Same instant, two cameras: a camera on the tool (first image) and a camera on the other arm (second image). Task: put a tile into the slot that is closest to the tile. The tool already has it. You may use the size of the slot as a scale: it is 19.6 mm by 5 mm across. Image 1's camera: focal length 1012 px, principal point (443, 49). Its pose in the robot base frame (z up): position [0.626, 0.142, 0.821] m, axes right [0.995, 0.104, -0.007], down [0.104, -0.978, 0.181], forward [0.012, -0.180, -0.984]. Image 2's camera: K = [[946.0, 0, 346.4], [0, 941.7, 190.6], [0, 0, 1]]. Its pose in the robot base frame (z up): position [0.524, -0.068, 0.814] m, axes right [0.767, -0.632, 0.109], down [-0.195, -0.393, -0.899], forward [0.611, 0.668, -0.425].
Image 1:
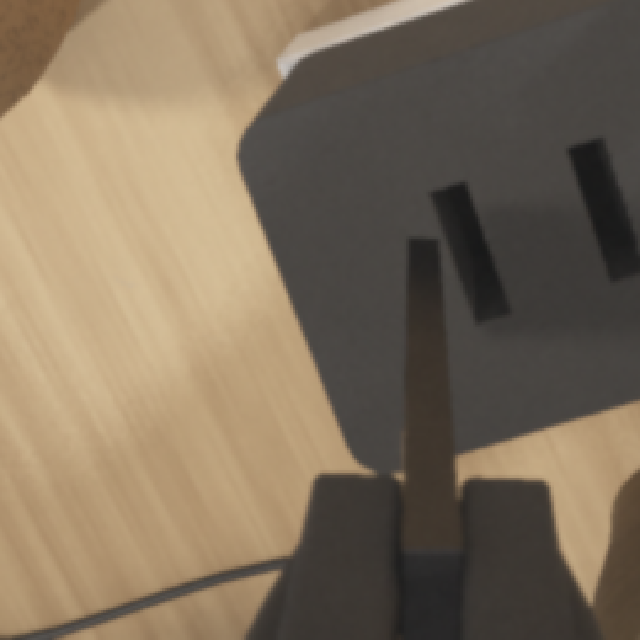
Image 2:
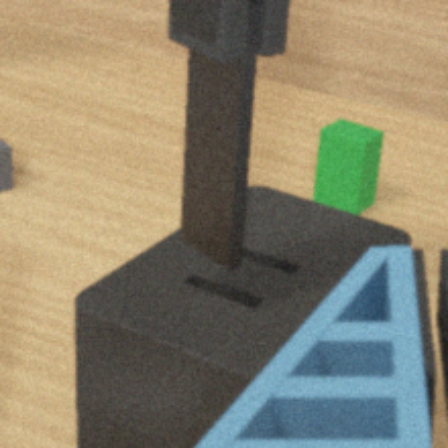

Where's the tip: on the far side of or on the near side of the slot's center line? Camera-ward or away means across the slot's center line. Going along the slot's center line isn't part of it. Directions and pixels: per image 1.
Far side
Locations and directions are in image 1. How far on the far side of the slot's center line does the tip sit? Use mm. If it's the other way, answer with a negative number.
2
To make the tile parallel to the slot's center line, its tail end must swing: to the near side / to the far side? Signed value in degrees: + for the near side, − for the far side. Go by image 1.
-2
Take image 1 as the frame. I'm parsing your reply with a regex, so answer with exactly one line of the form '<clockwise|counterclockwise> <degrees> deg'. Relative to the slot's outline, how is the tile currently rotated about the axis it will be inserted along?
clockwise 20 deg
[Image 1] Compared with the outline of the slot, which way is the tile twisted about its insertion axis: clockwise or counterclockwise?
It's twisted clockwise.
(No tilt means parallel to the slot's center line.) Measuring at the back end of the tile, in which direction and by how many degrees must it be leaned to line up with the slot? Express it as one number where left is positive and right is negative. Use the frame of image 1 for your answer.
+2°
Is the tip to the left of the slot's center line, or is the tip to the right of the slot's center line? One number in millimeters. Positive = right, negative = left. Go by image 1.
-6
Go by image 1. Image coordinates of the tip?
(421, 310)
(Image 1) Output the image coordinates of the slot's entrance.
(471, 254)
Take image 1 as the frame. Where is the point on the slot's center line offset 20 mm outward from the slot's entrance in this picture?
(474, 321)
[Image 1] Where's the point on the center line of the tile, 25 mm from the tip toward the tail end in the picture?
(423, 414)
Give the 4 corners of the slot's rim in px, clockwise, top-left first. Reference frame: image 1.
(429, 193), (465, 181), (511, 314), (476, 325)
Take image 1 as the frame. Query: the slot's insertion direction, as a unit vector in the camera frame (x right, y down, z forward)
[0.01, -0.18, 0.98]
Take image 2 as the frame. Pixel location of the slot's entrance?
(223, 290)
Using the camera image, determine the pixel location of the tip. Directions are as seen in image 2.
(210, 253)
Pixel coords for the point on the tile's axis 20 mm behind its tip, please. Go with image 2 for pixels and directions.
(215, 171)
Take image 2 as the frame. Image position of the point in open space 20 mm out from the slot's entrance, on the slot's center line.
(228, 215)
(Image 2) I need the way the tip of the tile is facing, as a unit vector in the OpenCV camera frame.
[-0.11, 0.92, 0.38]
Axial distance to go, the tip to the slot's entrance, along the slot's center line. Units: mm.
13 mm
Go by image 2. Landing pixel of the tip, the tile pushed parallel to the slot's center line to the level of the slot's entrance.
(207, 302)
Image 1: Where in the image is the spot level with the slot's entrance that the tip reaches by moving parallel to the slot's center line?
(423, 268)
